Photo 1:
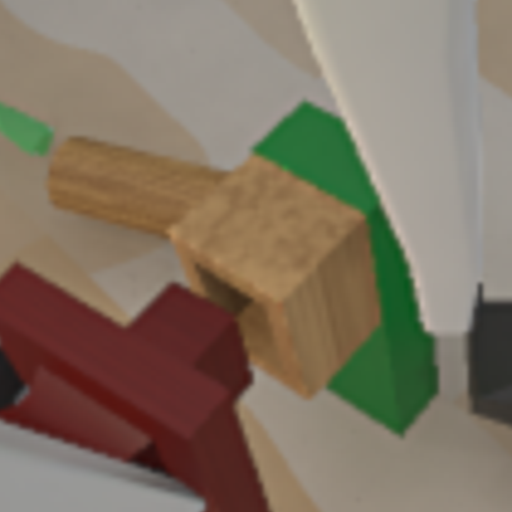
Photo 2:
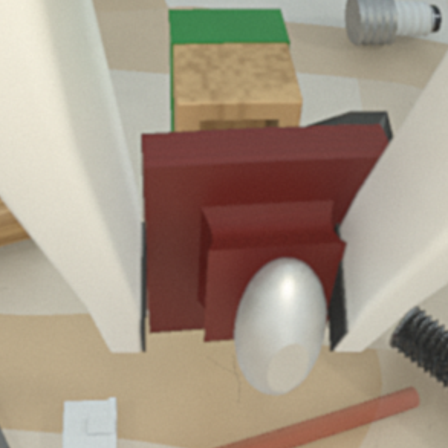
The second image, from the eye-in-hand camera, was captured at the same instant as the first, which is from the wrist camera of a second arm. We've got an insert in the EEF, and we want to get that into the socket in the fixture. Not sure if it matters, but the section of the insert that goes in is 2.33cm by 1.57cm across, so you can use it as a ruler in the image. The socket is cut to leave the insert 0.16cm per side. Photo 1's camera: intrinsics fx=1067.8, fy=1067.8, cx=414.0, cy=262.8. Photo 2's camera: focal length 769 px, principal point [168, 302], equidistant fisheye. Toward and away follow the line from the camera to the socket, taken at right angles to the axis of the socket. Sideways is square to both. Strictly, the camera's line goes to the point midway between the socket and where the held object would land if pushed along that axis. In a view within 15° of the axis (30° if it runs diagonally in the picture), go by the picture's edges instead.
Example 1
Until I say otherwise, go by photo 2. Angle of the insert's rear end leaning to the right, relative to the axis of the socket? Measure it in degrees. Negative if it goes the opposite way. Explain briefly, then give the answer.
Leading end at [241, 165]
50 mm back along its center line: [280, 332]
If it were straight, that would be at [265, 336]
The difference has a component of 15.1 px to the right
At about 5.07 px/mm, that's 15.1 / 5.07 = 3.0 mm
Its rear end leans asin(3.0 / 50) = 3° that way, so its leading end points to the left
=> 3
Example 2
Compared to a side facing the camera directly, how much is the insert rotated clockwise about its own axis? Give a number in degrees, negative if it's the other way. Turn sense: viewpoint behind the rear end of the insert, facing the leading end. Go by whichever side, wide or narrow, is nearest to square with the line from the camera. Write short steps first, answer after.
Across its leading end, its midline runs from [210, 166] to [271, 163]
Square to the camera, that would run from [211, 172] to [271, 158]
So it's rolled about 14° clockwise
=> 14
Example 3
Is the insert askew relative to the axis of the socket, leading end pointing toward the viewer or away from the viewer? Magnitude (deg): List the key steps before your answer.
Leading end at [241, 165]
50 mm back along its center line: [280, 332]
If it were straight, that would be at [265, 336]
The difference has a component of 1.6 px toward the viewer
At about 2.88 px/mm, that's 1.6 / 2.88 = 0.6 mm
Its rear end leans asin(0.6 / 50) = 1° that way, so its leading end points away from the viewer
=> away, 1°
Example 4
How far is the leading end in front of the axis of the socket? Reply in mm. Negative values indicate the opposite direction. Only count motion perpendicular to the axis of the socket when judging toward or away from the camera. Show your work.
Photo 2: leading end at [241, 165], socket at [237, 161]
Photo 1: leading end at [216, 330], socket at [241, 320]
Let g be the gap along the axis, d the offset away from photo 2's camera, and s the offset to the right in photo 2
s ≈ 0.8 mm
In photo 2 it looks 1.0 mm out along the axis: 0.67 g + 0.74 d = 1.0
In photo 1 it looks 4.7 mm out along the axis: 0.95 g + 0.24 d - 0.2 s = 4.7
Solving: g = 6.2 mm, d = -4.3 mm
=> 4.3
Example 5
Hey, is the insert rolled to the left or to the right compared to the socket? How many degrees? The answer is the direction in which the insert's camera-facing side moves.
right, 1°
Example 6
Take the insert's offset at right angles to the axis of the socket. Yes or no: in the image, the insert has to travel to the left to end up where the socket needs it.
Yes
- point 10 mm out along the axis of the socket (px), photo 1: [207, 355]
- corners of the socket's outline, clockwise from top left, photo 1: [192, 260], [264, 305], [286, 377], [220, 334]
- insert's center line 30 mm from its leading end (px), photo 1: [110, 446]
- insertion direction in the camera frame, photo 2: [-0.03, -0.79, 0.61]
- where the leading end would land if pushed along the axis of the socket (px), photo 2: [238, 148]
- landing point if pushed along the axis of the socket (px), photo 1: [237, 309]
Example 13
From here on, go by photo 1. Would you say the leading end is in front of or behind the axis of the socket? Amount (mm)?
in front, 3.8 mm
